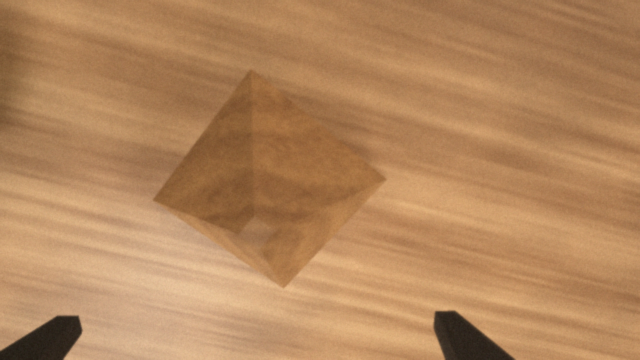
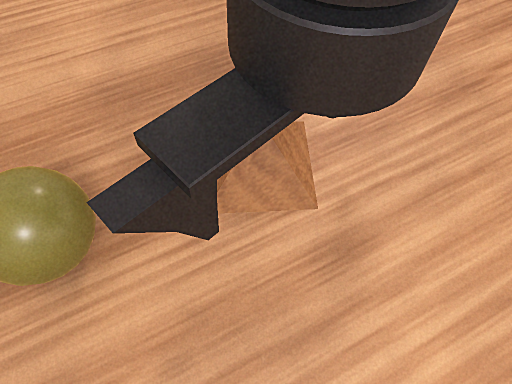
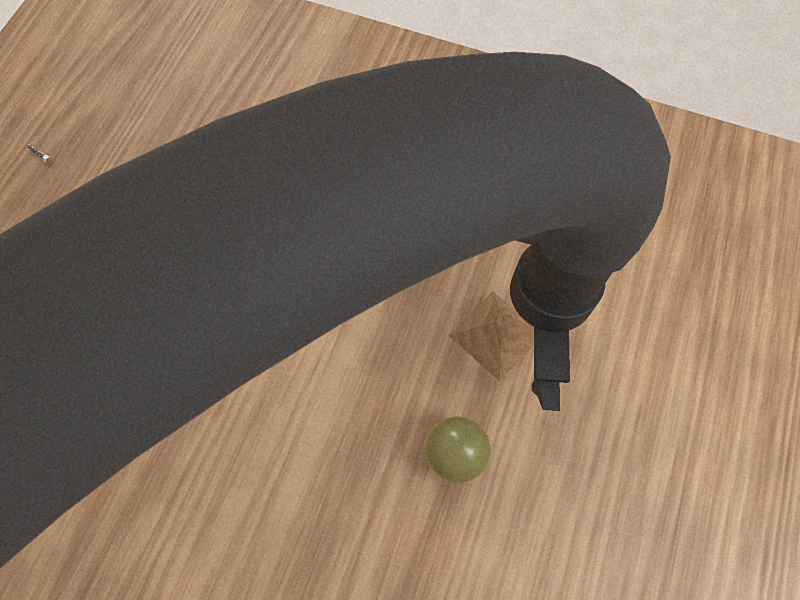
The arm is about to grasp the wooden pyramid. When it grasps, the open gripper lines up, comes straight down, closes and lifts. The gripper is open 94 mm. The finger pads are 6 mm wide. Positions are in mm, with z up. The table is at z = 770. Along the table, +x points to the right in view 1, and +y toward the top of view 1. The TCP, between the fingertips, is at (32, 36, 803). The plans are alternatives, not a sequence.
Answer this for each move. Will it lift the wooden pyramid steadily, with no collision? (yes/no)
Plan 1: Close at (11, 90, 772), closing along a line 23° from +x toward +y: no
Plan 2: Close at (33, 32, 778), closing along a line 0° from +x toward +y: no
